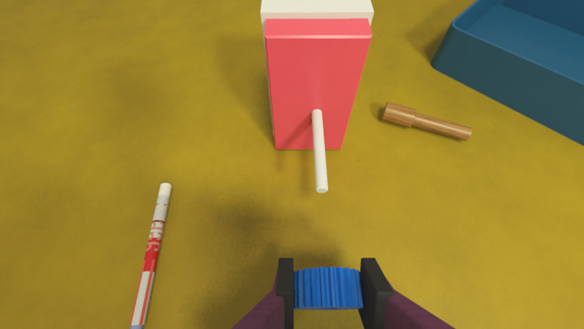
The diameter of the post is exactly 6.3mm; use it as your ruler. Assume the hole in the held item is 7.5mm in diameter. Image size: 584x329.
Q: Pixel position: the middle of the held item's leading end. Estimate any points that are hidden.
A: [326, 273]
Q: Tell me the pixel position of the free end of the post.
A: [321, 190]
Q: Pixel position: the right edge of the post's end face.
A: [327, 190]
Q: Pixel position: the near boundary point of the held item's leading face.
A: [325, 267]
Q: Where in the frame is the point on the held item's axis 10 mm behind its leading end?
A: [327, 298]
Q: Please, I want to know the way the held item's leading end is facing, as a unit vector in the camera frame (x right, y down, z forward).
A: [0.00, -0.85, 0.52]
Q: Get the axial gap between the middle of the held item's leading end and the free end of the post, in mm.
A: 38.6
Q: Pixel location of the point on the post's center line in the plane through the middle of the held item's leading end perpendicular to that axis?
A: [327, 271]
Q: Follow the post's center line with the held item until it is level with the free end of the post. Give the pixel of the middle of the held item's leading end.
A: [320, 193]
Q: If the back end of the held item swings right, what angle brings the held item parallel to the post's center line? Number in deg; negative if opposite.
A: 0
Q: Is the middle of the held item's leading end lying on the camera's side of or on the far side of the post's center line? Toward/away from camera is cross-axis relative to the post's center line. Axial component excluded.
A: far side
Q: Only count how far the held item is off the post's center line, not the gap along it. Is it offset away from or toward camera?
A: Away
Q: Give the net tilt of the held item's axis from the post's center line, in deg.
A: 0
